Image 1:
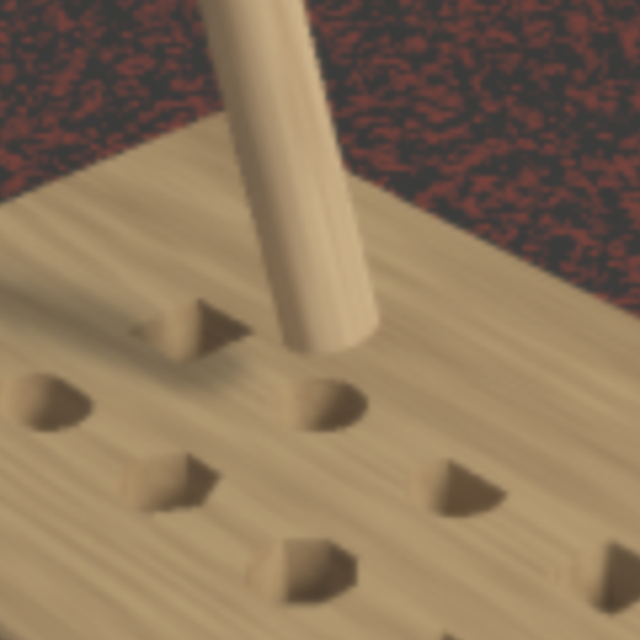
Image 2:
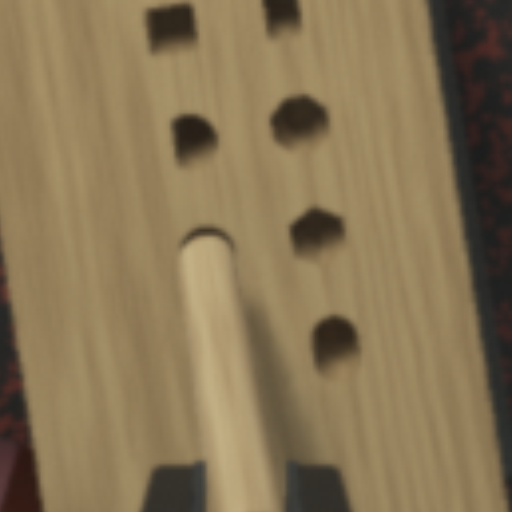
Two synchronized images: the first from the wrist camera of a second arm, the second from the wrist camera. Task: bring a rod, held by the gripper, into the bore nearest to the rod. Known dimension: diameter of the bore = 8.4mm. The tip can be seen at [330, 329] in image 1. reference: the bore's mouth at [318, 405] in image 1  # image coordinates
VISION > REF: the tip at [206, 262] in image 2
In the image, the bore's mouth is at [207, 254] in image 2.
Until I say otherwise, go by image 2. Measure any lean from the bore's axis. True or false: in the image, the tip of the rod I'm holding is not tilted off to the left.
False
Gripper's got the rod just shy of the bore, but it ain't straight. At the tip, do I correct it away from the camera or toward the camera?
Away
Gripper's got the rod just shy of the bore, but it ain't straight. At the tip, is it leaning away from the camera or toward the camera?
Toward
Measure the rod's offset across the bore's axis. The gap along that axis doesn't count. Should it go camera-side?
No.
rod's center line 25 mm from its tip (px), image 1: [263, 55]
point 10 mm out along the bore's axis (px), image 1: [314, 301]
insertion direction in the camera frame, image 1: [0.04, 0.94, 0.35]
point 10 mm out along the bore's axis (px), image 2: [205, 284]
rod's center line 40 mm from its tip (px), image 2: [239, 463]
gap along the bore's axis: 8.6 mm
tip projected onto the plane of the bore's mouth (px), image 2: [208, 236]
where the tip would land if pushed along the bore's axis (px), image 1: [334, 419]
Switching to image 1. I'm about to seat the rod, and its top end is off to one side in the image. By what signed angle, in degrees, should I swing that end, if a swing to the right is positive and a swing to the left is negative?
10.5°
